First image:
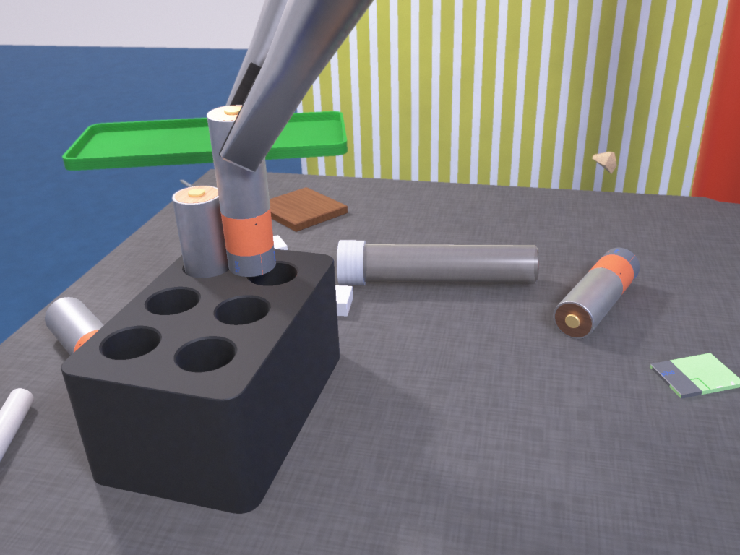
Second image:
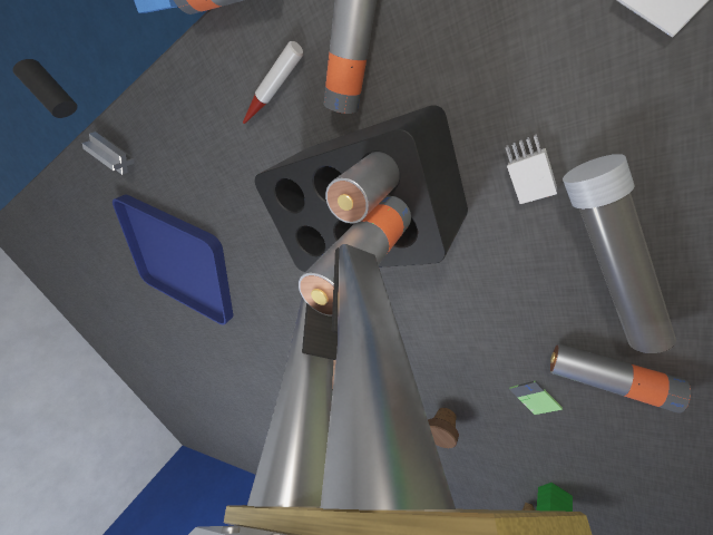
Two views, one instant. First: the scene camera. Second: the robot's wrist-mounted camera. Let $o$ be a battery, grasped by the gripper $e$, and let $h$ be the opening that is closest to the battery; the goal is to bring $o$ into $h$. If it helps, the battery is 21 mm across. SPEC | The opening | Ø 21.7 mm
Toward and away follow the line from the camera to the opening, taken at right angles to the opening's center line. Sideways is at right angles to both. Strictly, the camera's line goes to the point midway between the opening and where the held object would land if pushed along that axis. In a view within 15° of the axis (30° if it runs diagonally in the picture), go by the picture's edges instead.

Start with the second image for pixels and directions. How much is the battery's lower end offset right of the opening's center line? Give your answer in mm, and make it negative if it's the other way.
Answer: -7.4
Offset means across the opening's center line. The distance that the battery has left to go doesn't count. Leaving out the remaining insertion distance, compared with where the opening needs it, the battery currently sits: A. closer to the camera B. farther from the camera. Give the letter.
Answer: A
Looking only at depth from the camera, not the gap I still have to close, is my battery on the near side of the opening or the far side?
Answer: It's on the near side.
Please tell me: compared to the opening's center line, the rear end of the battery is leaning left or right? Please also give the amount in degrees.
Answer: Left, 0.2°
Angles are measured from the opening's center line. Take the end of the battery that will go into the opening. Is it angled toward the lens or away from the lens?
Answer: Toward the lens
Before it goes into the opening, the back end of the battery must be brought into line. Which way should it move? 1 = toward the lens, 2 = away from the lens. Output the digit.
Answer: 1
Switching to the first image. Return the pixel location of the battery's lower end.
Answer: [252, 265]
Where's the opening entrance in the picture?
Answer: [272, 272]
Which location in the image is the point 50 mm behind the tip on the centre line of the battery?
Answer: [239, 160]
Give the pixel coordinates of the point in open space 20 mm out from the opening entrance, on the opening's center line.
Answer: [268, 232]
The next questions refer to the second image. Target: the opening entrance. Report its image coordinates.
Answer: [397, 229]
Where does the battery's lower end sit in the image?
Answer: [392, 214]
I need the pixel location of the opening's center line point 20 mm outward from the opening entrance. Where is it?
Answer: [382, 248]
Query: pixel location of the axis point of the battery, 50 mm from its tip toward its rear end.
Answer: [345, 267]
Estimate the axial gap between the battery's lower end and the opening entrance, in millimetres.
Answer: 2.0 mm
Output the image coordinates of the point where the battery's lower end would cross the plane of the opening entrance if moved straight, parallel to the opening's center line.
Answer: [393, 212]
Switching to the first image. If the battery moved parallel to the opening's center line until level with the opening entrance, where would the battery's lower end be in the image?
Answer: [253, 269]
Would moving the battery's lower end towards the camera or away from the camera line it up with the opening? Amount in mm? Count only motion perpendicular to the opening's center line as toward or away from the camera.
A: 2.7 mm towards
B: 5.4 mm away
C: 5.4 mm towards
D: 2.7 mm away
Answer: C
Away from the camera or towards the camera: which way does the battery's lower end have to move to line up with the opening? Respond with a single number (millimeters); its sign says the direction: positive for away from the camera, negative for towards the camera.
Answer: -5.4
